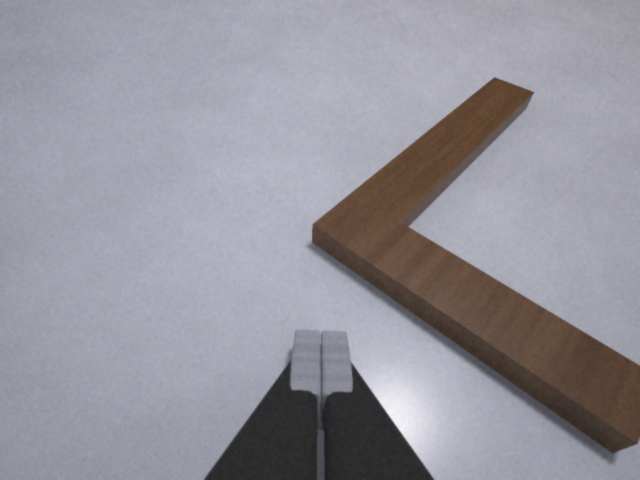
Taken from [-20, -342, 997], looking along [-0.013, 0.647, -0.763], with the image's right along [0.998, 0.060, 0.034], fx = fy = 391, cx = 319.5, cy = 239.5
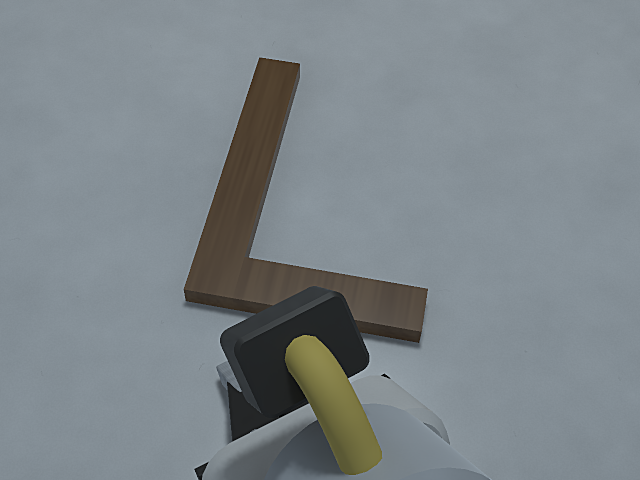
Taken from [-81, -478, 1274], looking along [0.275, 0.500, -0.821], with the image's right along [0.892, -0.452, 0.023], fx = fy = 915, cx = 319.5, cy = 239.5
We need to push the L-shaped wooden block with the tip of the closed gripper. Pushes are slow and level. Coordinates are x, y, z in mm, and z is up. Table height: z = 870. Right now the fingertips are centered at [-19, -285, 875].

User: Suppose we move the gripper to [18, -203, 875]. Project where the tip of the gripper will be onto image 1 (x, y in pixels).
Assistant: [408, 187]

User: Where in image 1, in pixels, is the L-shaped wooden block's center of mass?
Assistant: [455, 201]

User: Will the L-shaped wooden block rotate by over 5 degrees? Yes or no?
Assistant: Yes
